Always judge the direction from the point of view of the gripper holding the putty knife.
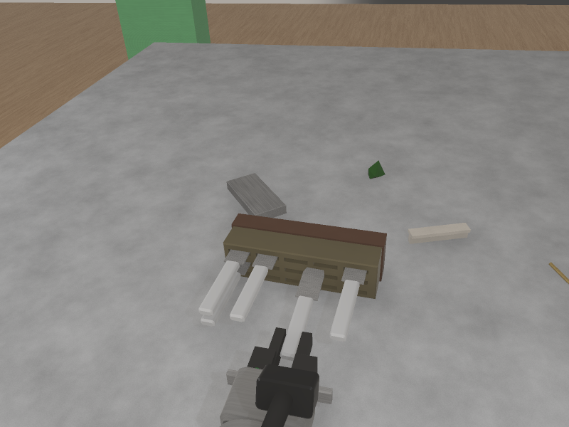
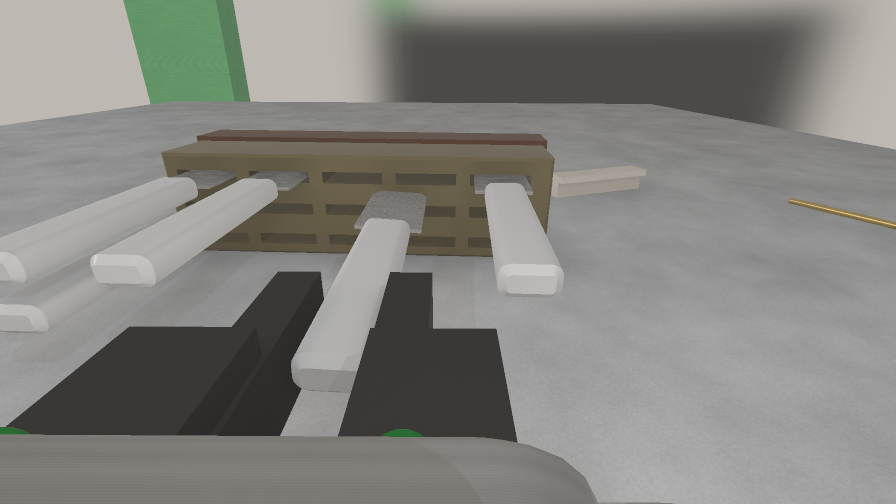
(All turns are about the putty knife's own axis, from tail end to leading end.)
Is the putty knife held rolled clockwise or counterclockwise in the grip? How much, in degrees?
clockwise, 4 degrees
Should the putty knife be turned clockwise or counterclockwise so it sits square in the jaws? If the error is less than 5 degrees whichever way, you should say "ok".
ok
